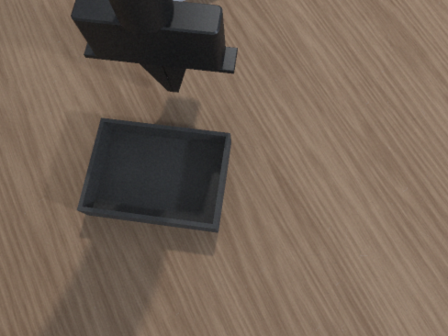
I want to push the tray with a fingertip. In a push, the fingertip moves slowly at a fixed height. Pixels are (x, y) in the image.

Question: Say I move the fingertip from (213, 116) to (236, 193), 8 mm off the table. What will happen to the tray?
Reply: It slides, and turns clockwise by about 35° (seen from above).
